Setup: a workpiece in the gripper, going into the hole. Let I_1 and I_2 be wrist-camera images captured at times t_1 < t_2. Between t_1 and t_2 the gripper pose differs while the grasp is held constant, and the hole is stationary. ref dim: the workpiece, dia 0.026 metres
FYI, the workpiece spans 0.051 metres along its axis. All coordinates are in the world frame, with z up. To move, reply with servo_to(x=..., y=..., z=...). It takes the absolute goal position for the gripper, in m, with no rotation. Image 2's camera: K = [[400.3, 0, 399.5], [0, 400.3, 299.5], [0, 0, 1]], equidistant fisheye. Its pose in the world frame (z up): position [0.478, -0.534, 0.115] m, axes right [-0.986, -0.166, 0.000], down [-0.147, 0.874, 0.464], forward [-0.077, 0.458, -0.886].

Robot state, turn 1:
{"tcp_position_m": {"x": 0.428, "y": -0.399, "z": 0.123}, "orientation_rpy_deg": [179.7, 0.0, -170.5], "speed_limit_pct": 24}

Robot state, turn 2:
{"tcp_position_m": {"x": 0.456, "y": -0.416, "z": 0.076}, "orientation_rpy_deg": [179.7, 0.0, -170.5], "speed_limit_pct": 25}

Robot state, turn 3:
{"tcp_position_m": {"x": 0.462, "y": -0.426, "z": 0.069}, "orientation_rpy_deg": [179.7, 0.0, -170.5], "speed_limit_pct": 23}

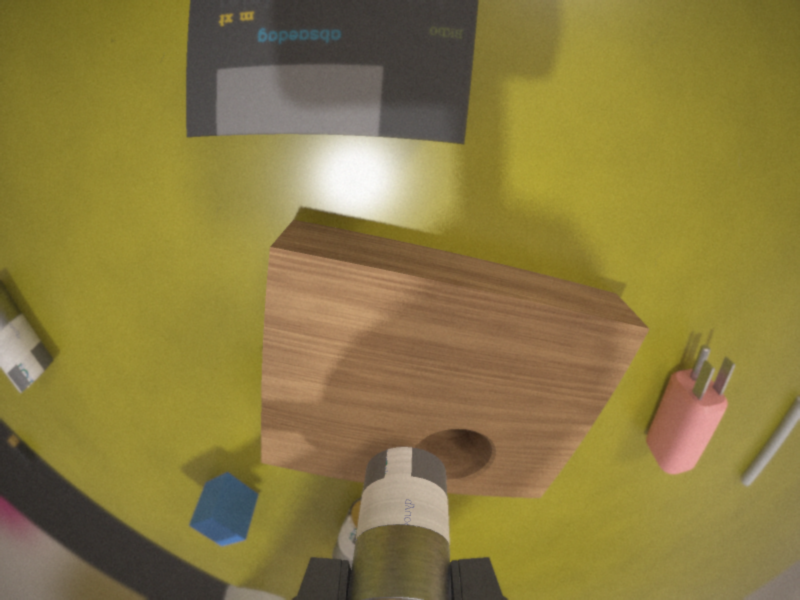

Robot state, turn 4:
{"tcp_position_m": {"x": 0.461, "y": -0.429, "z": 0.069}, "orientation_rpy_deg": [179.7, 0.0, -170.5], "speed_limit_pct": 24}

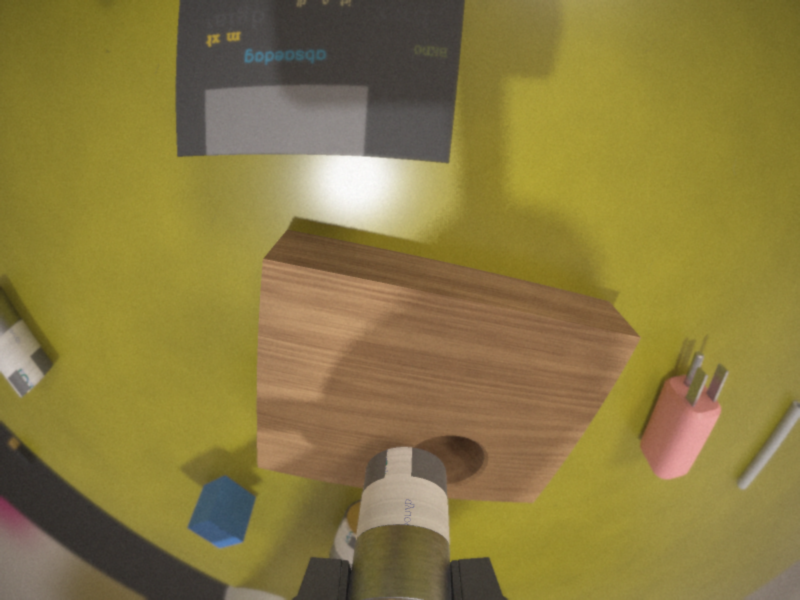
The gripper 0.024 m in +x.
servo_to(x=0.485, y=-0.429, z=0.069)
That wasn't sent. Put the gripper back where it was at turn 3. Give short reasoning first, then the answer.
Now at {"x": 0.461, "y": -0.429, "z": 0.069}
Move by {"x": 0.001, "y": 0.003, "z": 0.000}
x: 0.461 + 0.001 = 0.462
y: -0.429 + 0.003 = -0.426
z: 0.069 + 0.000 = 0.069
Final answer: servo_to(x=0.462, y=-0.426, z=0.069)
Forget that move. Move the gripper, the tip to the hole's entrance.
servo_to(x=0.445, y=-0.422, z=0.058)
